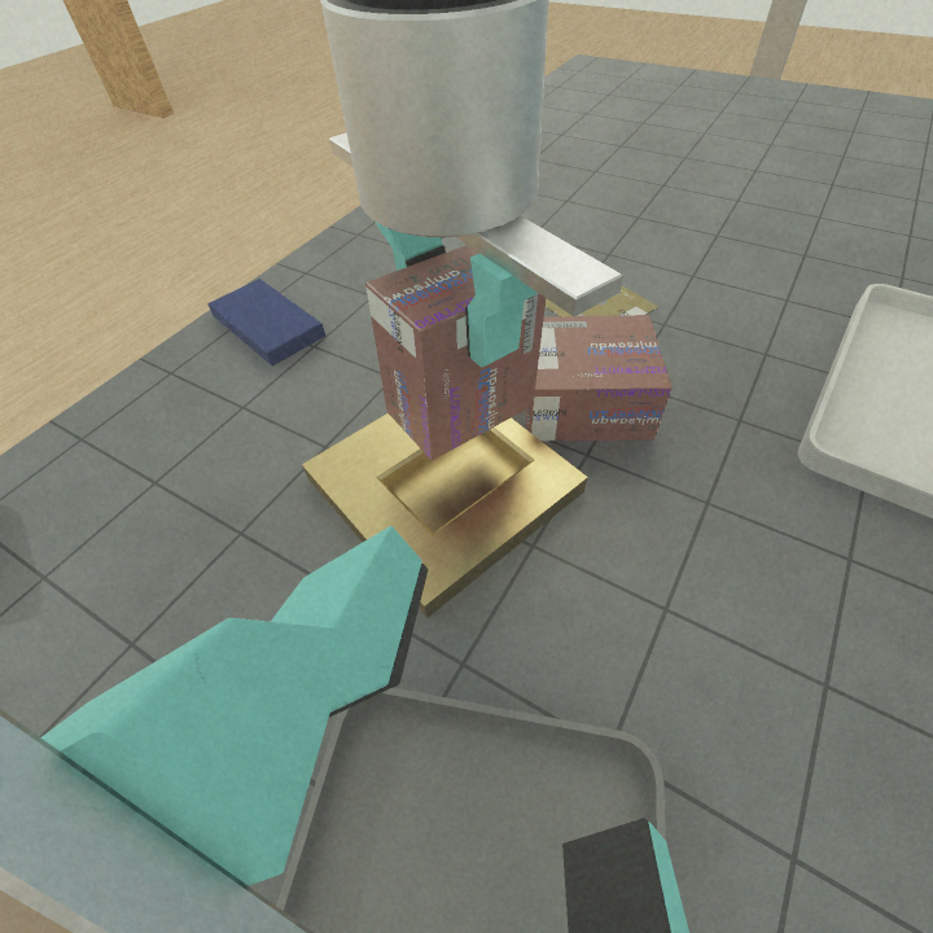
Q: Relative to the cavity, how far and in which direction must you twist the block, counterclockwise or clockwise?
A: Twist it 4° counterclockwise.
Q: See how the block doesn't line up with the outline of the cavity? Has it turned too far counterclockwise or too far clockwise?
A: clockwise
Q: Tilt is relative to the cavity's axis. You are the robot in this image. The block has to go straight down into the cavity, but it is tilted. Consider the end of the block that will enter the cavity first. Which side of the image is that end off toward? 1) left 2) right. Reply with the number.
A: 1
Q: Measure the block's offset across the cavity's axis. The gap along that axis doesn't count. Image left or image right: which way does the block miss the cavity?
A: Image right
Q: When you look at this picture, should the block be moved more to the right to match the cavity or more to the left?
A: left
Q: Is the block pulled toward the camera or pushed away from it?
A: pushed
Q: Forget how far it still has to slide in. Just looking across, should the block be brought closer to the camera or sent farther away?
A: closer
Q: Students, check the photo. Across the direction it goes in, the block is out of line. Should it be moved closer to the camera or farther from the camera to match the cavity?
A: Closer
